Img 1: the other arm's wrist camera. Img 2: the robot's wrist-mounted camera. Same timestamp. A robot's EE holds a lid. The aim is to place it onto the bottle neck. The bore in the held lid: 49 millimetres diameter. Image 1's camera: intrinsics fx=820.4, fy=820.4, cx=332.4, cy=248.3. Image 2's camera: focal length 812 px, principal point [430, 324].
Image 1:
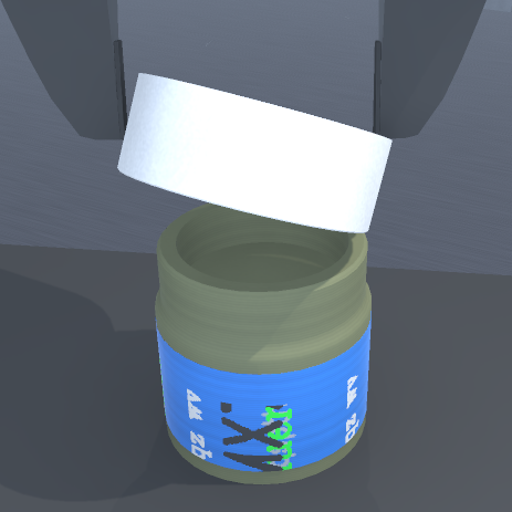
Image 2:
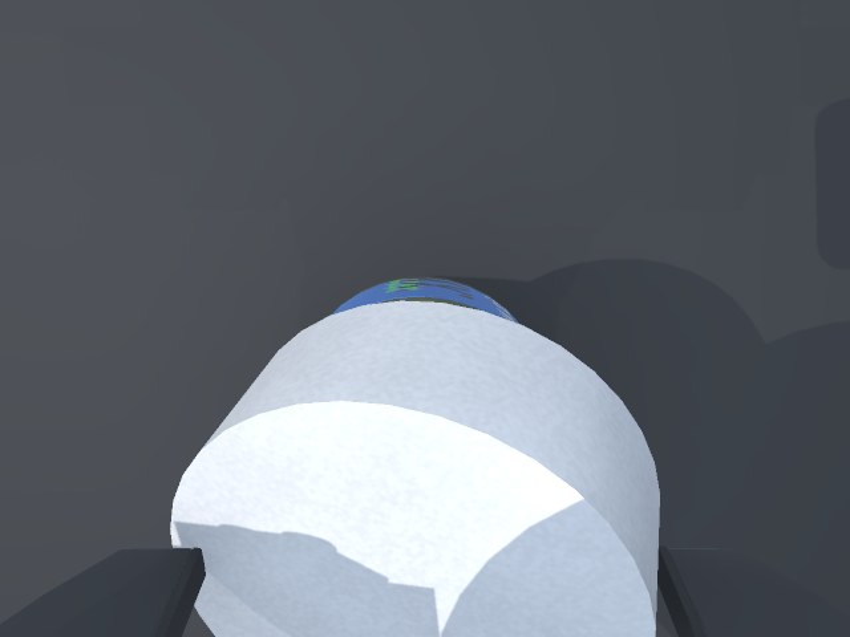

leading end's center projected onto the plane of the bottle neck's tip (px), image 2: [441, 453]
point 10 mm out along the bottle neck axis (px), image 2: [415, 514]
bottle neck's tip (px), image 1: [263, 238]
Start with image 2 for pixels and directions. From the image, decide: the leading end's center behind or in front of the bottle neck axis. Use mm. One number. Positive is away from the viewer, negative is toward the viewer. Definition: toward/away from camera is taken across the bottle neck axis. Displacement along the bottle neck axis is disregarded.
-5.1
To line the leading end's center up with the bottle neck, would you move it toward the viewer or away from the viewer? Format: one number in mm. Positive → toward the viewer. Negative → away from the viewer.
-5.1
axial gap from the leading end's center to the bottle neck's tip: 12.1 mm
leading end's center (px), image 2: [442, 484]
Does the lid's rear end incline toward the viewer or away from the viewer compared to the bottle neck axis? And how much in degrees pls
away, 22°
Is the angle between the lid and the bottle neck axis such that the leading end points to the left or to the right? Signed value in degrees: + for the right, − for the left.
14
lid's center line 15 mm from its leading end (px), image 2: [409, 572]
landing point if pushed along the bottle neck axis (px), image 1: [246, 249]
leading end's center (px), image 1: [245, 199]
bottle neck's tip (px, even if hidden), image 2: [416, 487]
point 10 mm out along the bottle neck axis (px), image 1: [262, 197]
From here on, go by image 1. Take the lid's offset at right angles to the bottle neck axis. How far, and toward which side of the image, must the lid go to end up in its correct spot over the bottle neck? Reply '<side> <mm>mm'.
right 3.6mm
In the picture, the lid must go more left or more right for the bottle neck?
More right
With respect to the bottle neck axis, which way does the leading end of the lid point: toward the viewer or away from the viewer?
toward
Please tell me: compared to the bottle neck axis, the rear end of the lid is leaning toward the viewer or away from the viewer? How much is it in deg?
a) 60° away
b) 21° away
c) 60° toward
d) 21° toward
b
